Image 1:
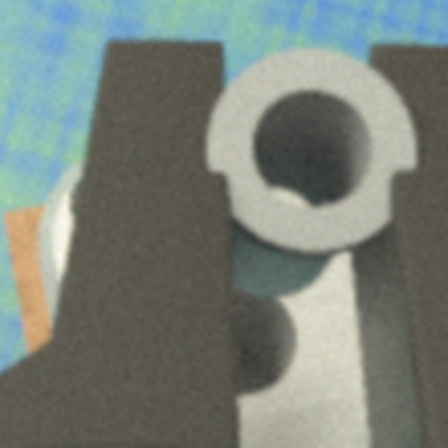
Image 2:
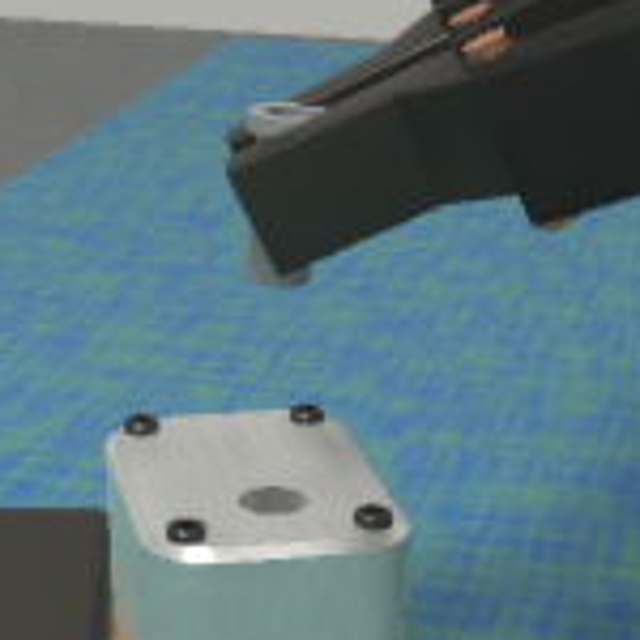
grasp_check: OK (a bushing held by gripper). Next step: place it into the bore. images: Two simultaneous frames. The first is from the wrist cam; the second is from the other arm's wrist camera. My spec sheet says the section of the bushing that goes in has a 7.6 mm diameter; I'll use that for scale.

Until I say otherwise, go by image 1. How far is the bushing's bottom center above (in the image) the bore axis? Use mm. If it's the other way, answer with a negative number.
0

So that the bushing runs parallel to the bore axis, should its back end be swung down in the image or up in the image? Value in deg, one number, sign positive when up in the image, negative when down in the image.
3.2
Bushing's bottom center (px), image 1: (272, 236)
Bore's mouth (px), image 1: (240, 339)
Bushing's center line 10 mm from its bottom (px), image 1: (290, 196)
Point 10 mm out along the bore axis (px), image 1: (250, 310)
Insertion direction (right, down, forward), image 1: [0.00, 0.34, 0.94]
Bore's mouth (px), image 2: (273, 500)
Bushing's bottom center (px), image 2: (278, 278)
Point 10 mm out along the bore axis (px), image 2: (275, 427)
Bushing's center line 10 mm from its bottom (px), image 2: (284, 195)
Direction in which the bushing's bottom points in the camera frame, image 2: [-0.06, 0.89, 0.44]
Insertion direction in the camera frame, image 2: [0.00, 0.89, 0.45]
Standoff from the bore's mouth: 29 mm
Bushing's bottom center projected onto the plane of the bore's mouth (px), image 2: (273, 501)
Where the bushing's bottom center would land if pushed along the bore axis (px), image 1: (238, 339)

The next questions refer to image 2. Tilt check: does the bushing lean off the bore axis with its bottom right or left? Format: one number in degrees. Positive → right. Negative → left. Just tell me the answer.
-3.2

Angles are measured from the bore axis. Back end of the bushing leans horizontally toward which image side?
Right
